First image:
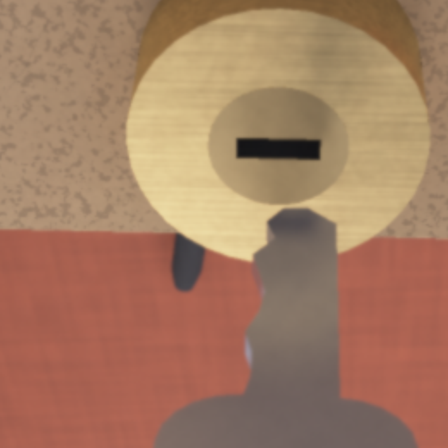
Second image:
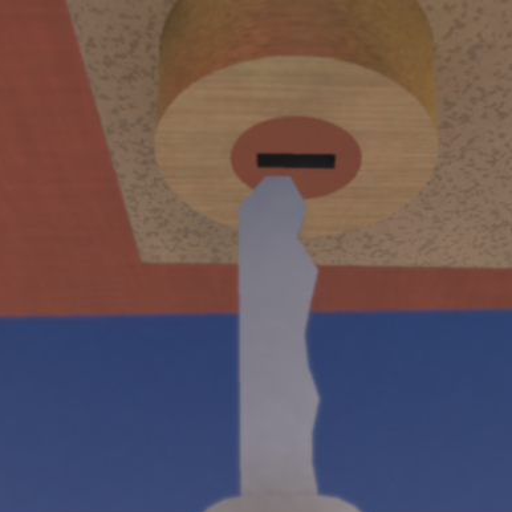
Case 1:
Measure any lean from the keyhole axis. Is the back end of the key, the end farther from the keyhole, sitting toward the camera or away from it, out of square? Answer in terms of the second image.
Away from it
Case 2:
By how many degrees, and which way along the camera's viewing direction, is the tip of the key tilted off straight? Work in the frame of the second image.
11° toward the camera
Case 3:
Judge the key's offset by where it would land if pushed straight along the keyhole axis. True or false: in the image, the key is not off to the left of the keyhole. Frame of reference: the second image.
False
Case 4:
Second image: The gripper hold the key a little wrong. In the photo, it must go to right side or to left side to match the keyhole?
Right side
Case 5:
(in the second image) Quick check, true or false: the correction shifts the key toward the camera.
False
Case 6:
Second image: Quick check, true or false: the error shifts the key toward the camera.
True
